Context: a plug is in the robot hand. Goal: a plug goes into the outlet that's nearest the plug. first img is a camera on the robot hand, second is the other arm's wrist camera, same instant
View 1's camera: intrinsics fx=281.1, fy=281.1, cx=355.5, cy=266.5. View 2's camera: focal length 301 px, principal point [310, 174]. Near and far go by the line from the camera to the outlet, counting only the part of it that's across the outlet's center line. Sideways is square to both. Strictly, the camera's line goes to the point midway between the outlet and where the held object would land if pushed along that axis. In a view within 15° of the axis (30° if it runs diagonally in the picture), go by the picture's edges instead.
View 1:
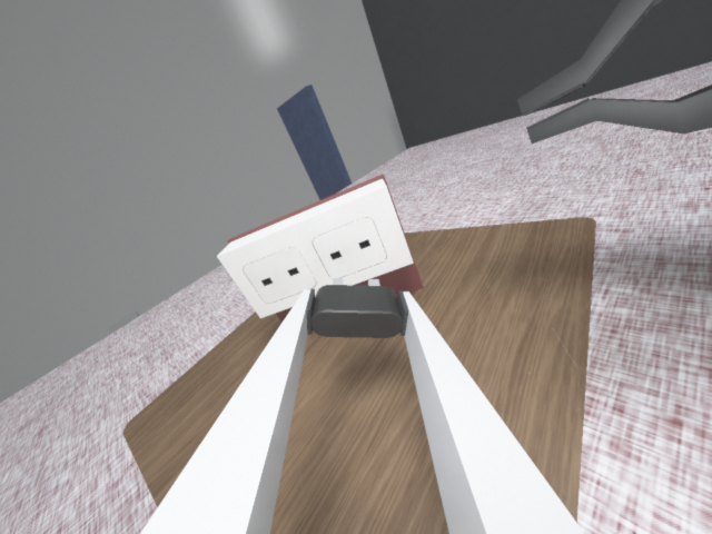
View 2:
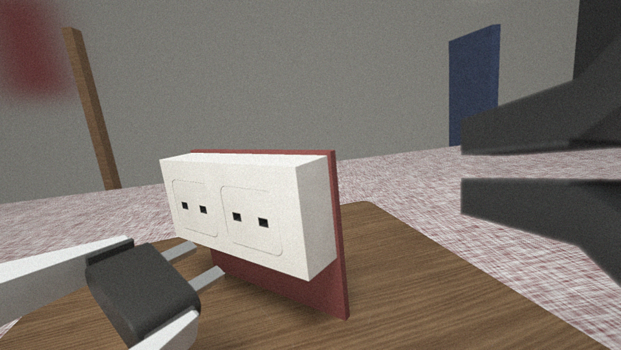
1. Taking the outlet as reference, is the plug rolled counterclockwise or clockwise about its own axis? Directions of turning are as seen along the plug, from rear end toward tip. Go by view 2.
clockwise
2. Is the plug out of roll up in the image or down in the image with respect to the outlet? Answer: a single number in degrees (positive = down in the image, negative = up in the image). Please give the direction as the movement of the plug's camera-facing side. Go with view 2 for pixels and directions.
25
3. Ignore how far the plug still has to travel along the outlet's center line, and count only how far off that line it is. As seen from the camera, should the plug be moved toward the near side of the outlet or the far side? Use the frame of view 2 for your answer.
near
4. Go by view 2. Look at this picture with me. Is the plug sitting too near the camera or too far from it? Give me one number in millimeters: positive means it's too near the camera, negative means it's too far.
-3.8 mm
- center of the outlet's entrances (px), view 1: [350, 249]
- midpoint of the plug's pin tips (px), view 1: [355, 281]
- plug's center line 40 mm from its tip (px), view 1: [357, 321]
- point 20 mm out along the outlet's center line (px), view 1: [350, 262]
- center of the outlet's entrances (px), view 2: [249, 219]
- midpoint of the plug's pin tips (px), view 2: [207, 258]
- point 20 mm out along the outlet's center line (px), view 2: [220, 233]
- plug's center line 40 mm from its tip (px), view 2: [118, 305]
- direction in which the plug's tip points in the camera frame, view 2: [0.60, -0.25, 0.76]
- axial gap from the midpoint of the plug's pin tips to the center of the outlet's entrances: 29.8 mm
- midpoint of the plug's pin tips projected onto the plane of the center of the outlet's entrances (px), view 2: [252, 234]
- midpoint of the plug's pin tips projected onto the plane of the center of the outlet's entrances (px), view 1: [355, 260]
